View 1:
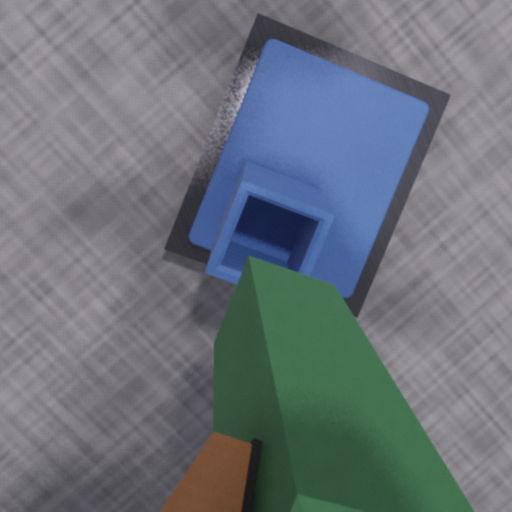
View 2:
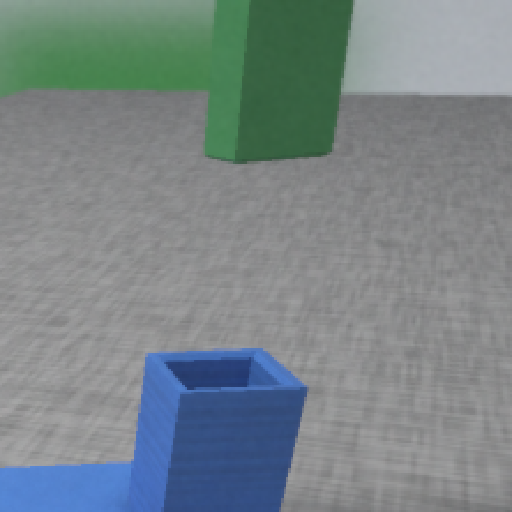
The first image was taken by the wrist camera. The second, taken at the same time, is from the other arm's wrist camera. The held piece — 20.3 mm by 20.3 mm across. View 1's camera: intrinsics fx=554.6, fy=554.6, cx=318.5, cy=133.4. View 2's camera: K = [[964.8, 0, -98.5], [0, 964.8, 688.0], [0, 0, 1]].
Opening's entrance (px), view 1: (270, 244)
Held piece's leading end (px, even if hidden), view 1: (274, 312)
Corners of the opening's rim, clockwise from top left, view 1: (248, 195), (319, 222), (291, 291), (220, 266)
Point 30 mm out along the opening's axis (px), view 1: (272, 280)
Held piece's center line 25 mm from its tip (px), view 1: (289, 368)
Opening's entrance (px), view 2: (223, 369)
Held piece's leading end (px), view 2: (265, 156)
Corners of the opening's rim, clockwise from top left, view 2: (163, 356), (253, 352), (287, 383), (190, 387)
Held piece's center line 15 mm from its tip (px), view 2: (274, 74)
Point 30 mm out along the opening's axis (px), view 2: (246, 235)
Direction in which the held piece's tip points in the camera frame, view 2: [0.08, 0.84, 0.54]
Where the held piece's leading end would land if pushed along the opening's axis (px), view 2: (227, 367)
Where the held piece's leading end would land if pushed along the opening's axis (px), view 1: (271, 249)
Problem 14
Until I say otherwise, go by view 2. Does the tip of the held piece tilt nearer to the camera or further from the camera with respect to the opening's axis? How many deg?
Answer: 3 degrees nearer
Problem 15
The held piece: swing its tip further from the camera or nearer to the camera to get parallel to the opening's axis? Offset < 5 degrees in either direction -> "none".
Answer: none
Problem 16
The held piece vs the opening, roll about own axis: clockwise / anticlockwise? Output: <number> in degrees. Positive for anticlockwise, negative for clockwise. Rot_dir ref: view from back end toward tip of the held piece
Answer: 0
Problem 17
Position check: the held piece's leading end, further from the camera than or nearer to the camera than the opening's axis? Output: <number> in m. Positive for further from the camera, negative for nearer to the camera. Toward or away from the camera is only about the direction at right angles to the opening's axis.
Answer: 0.001
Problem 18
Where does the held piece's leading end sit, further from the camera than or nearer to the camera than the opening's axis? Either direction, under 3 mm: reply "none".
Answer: none
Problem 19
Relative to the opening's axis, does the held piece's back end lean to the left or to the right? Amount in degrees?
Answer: 4 degrees left
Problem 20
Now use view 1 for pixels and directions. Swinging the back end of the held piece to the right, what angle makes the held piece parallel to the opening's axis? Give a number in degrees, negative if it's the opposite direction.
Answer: -5
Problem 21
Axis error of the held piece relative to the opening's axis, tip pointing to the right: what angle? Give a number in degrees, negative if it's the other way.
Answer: -5
